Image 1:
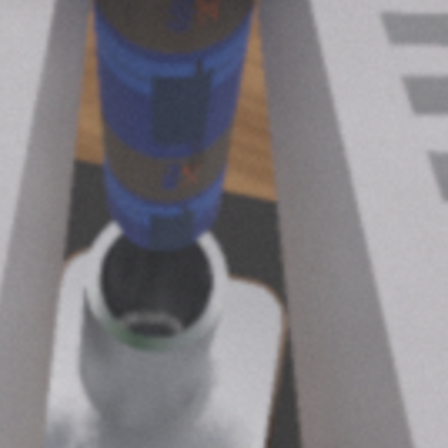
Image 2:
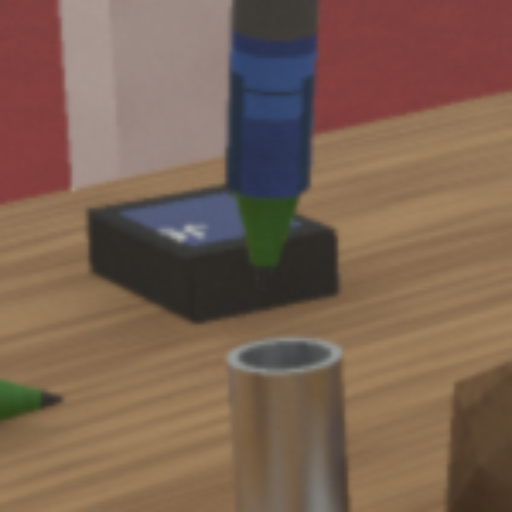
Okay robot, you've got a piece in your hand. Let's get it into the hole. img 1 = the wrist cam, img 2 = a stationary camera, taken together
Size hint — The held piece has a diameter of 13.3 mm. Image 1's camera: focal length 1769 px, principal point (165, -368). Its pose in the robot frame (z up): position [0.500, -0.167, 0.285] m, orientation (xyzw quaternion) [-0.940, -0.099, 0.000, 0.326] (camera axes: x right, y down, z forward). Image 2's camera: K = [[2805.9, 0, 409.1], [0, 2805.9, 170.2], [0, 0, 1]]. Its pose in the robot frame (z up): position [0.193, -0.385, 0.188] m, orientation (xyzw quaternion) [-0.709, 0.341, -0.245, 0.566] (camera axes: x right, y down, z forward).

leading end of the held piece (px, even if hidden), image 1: (162, 223)
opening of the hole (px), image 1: (156, 278)
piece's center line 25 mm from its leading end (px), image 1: (164, 176)
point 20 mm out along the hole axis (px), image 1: (166, 224)
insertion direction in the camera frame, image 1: [-0.06, 0.61, 0.79]
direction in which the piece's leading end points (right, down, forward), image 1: [-0.01, 0.50, 0.87]
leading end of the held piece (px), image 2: (263, 288)
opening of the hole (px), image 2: (284, 355)
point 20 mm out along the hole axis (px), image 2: (278, 233)
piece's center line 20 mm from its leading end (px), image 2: (268, 169)
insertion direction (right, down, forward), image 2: [0.04, 0.97, 0.24]
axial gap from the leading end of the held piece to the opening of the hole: 10.7 mm
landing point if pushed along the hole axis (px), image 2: (266, 352)
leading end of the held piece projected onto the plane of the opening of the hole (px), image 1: (157, 252)
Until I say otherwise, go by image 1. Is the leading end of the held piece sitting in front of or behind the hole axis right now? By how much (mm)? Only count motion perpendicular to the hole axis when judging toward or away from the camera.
3.4 mm behind
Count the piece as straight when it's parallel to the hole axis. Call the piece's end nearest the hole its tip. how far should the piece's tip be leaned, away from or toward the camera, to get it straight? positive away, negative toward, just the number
-8°
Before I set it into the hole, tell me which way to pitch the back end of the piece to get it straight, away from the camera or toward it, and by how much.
Away from the camera by 8°
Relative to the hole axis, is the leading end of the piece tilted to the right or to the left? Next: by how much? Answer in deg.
1 degree right
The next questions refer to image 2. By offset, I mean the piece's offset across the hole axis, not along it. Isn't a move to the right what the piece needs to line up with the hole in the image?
Yes
